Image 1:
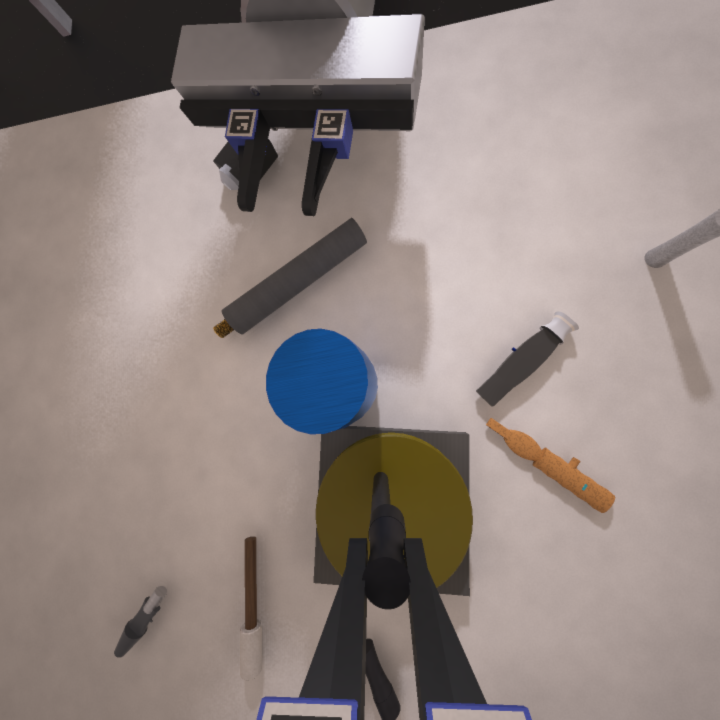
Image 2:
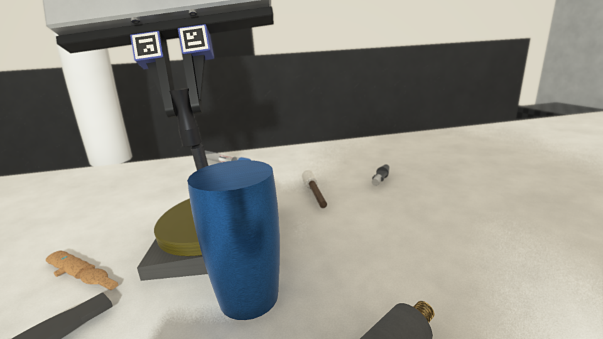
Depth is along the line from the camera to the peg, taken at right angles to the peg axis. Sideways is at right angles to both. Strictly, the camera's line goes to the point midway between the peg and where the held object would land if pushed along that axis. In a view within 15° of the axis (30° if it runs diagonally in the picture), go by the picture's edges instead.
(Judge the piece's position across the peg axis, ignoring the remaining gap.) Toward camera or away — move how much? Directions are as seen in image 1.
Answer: 1 mm away from the camera.
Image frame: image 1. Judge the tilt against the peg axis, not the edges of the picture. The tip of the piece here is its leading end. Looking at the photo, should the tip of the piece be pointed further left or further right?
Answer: It should be pointed further left.
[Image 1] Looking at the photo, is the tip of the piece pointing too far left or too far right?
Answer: It's pointing too far right.
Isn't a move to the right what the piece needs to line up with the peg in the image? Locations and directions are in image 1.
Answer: No
